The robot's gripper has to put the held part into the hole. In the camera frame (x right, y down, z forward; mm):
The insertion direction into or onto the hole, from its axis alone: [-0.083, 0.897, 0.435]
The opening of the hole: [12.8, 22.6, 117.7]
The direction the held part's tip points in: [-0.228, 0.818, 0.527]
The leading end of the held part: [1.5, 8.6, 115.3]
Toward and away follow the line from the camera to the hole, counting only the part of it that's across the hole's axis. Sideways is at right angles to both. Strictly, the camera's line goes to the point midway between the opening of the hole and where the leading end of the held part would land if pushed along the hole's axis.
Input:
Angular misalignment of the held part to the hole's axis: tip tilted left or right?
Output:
Left
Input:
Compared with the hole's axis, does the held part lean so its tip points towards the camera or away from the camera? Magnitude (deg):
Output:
Away, 6°
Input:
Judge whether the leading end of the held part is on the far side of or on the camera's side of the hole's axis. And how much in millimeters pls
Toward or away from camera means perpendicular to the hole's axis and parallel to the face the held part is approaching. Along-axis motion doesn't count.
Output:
Far side, 2 mm
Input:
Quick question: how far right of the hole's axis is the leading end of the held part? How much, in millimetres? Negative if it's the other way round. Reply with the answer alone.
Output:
-13
